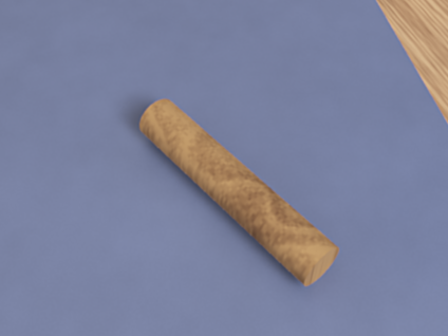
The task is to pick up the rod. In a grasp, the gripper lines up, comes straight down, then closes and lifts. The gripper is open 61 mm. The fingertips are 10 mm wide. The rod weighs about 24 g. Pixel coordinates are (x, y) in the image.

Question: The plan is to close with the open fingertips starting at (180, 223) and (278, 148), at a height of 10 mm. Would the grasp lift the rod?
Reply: Yes
